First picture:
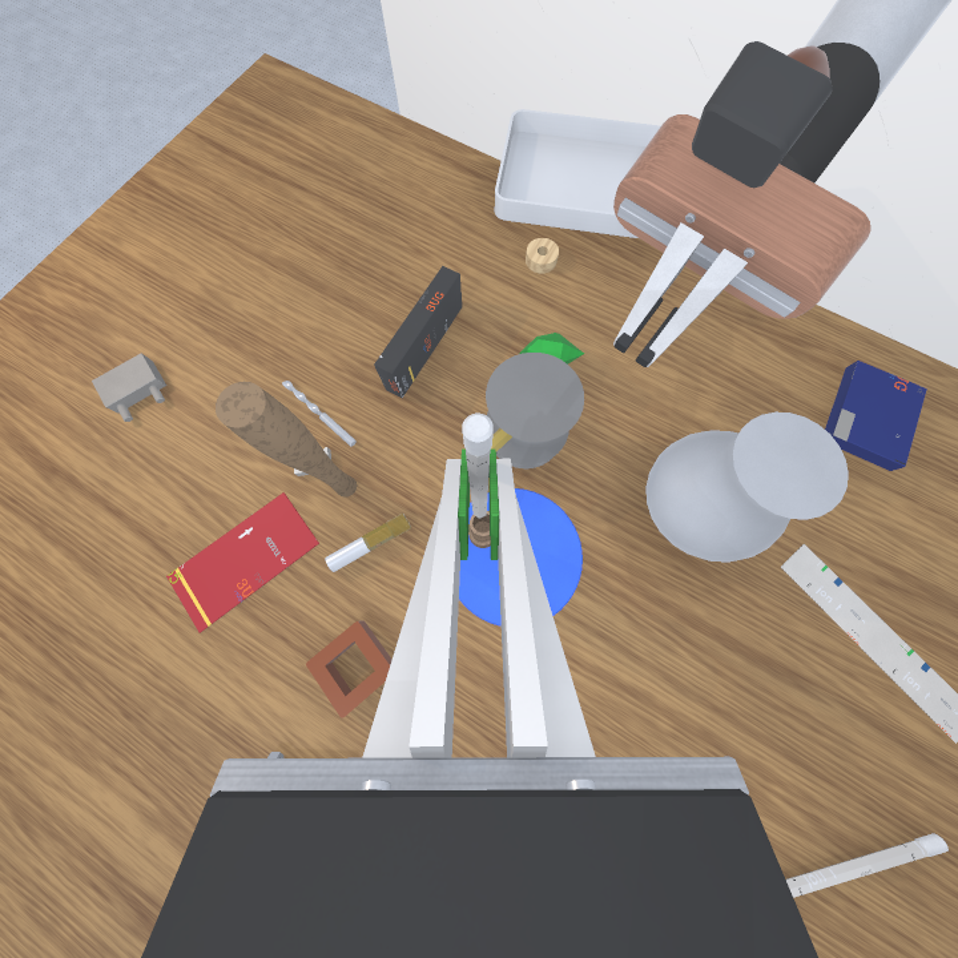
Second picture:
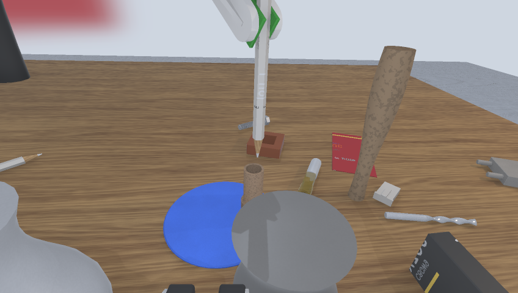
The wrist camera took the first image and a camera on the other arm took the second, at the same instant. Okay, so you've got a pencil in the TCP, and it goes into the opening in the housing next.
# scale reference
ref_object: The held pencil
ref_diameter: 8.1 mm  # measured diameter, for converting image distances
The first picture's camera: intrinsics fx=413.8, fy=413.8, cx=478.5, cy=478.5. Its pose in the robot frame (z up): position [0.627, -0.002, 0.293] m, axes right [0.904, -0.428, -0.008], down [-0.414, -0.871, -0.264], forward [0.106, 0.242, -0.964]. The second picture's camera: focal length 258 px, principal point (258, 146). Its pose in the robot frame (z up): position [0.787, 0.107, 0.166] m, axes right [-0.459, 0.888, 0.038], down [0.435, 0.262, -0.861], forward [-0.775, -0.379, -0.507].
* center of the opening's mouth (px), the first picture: (482, 522)
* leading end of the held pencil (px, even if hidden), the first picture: (480, 516)
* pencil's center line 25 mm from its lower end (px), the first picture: (479, 507)
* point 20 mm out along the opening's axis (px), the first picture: (482, 516)
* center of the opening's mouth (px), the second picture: (253, 168)
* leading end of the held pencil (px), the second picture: (257, 157)
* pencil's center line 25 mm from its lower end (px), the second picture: (258, 126)
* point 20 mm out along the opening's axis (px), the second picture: (254, 146)
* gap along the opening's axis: 10.9 mm
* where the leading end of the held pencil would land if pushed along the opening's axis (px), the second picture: (256, 169)
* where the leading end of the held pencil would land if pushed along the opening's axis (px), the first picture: (480, 519)
